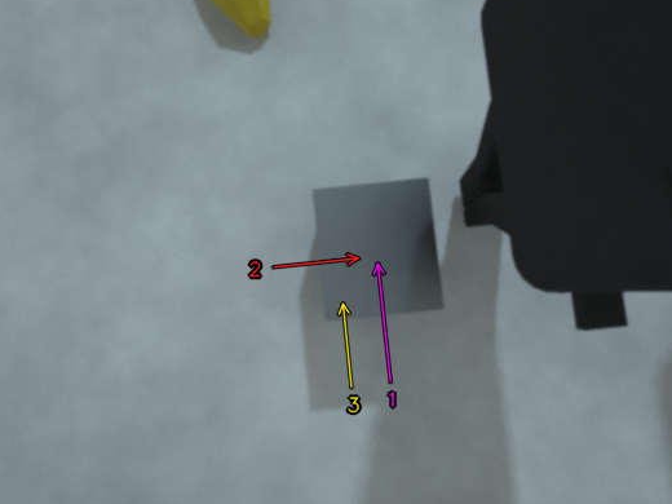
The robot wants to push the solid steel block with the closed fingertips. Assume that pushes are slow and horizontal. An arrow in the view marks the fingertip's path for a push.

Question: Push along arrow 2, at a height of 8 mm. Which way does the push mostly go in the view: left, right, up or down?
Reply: right

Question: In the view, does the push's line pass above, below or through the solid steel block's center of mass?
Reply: Through it

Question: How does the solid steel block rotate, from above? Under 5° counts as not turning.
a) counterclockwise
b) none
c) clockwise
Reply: b
